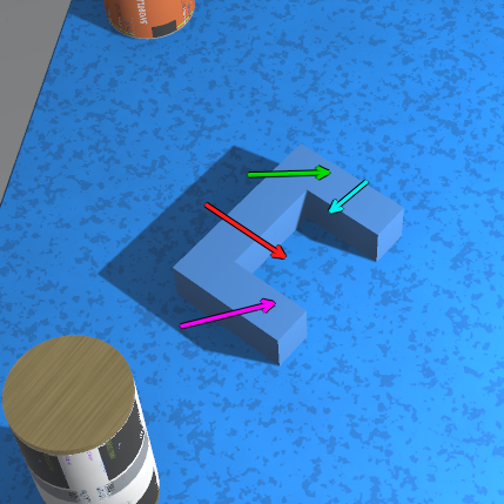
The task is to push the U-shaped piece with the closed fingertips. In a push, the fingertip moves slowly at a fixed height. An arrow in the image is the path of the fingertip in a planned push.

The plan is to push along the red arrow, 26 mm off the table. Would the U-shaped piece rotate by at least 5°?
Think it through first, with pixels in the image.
The push goes from (206, 205) to (283, 256).
In the image, it goes mostly right.
The center of mass is at (280, 244). Projected to the push's height, it's at (279, 234).
The push's line passes below the center of mass.
Pushing right, below the center of mass, turns it counterclockwise.
Answer: Yes
